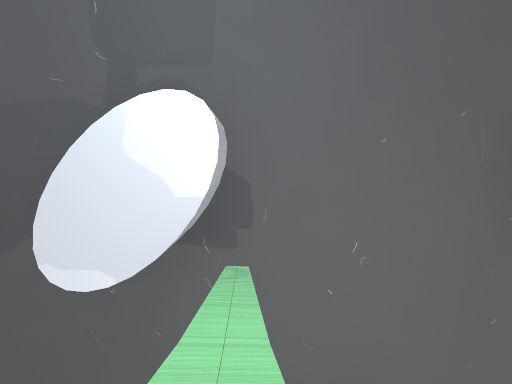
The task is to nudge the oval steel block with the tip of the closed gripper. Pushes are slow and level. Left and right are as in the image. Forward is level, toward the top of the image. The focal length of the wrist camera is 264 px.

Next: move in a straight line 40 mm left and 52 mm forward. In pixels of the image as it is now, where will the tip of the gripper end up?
[156, 169]

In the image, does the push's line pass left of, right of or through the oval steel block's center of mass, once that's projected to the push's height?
Right of it

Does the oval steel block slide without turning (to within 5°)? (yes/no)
no

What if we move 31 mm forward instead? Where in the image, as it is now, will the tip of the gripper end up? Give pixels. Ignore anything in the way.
[237, 211]

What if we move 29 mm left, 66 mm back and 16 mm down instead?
[192, 366]
